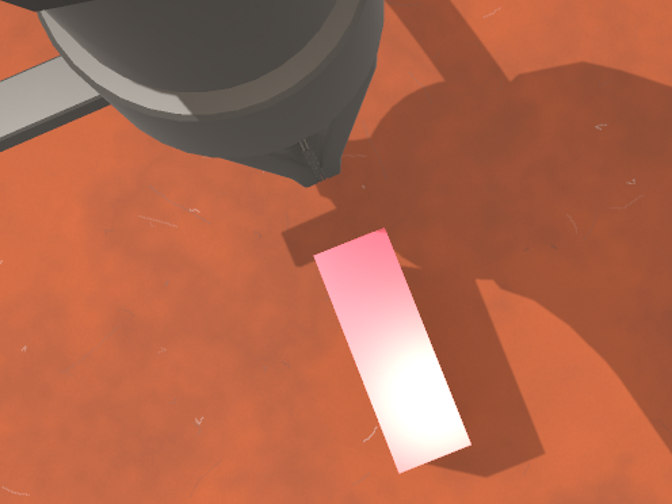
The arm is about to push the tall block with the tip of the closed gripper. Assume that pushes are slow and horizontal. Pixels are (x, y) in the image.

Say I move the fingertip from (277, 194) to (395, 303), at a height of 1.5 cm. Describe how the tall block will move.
It slides, and turns clockwise by about 5° (seen from above).
